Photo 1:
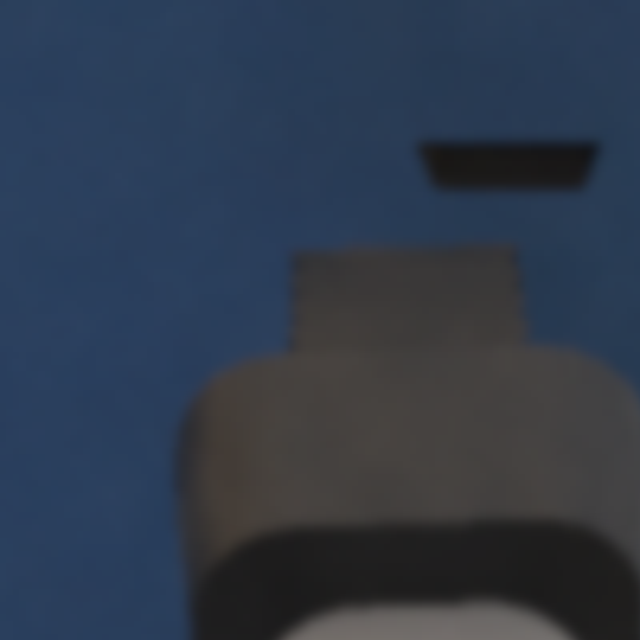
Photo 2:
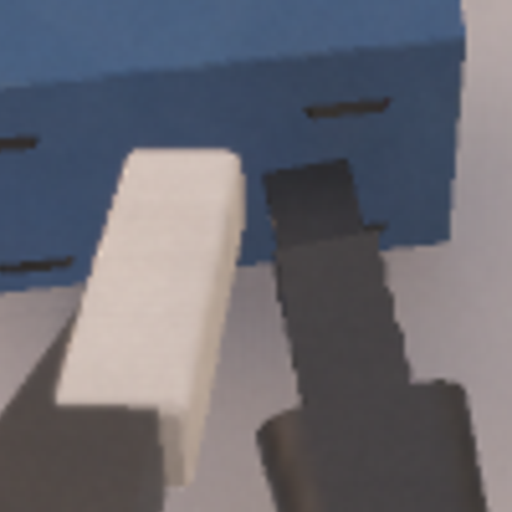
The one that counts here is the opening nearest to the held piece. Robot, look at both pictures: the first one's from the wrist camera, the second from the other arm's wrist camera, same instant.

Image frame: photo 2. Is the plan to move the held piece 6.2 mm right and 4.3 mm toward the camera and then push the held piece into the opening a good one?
Not yet. Swing the held piece's tail end 5.0° left and 3.4° away from the camera, pivoting on its leading end. Then make that move, and slide it straight in.
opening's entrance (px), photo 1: [508, 166]
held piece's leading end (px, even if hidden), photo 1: [404, 271]
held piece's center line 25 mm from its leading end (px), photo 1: [411, 415]
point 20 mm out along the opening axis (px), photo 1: [492, 290]
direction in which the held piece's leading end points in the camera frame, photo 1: [-0.08, -0.38, 0.92]
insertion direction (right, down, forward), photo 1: [0.00, -0.44, 0.90]
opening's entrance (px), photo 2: [347, 109]
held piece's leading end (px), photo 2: [304, 171]
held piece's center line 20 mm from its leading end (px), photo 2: [337, 311]
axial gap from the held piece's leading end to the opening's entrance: 5.5 mm
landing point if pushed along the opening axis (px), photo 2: [300, 133]
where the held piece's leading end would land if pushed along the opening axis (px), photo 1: [411, 238]
